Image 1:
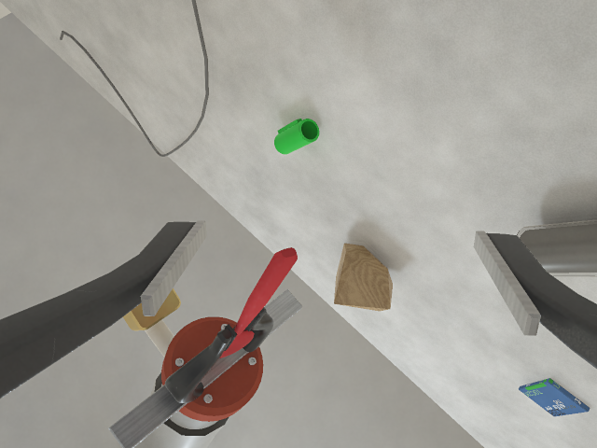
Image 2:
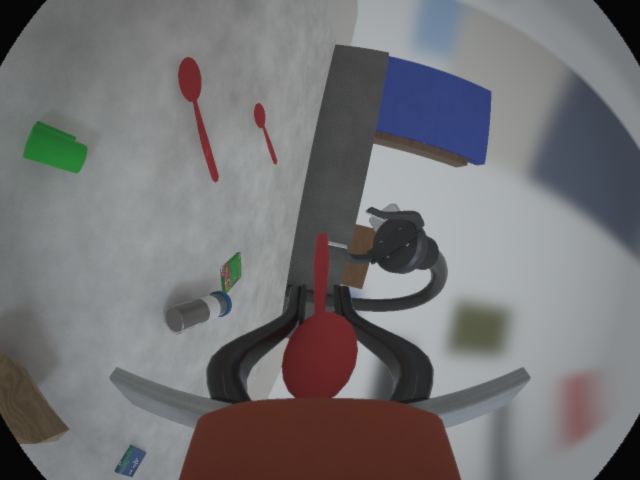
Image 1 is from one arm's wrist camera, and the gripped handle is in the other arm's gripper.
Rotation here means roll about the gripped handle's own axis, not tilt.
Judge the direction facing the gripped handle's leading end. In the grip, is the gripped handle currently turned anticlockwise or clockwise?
clockwise
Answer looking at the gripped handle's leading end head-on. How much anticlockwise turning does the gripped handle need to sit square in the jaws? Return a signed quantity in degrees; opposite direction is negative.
21
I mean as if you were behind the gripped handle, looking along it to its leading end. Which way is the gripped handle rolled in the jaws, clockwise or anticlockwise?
anticlockwise
